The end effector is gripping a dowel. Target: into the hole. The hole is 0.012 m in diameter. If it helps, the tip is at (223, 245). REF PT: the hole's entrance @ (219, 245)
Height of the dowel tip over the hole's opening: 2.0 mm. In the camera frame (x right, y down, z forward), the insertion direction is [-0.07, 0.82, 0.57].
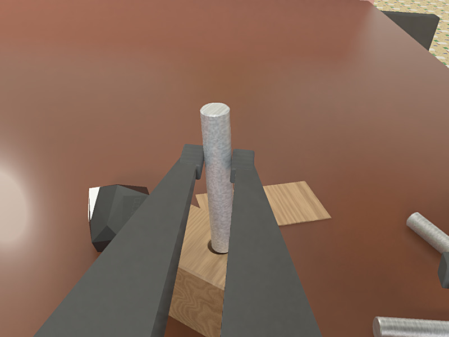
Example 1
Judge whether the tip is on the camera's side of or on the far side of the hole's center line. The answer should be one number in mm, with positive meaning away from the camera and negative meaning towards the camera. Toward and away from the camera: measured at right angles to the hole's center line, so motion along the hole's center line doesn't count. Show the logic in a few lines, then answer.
Tip at (223, 245), hole at (219, 245)
Gap along the axis ≈ 2.0 mm
Pushed straight in, it lands at (223, 248)
Its miss has a component of 2.6 px towards the camera
Scale that way ≈ 1.49 px/mm
Offset = 2.6 / 1.49 = 1.7 mm
=> -1.7

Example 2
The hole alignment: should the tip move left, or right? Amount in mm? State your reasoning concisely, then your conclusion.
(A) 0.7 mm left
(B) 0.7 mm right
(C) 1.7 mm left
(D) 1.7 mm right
Tip at (223, 245), hole at (219, 245)
Gap along the axis ≈ 2.0 mm
Pushed straight in, it lands at (223, 248)
Its miss has a component of 3.5 px right
Scale that way ≈ 2.06 px/mm
Offset = 3.5 / 2.06 = 1.7 mm
=> C

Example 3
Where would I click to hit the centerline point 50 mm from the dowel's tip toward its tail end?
(217, 157)

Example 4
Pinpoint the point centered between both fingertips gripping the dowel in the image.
(218, 153)

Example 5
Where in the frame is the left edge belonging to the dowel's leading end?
(212, 244)

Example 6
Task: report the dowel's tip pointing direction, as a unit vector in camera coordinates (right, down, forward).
[0.04, 0.82, 0.56]
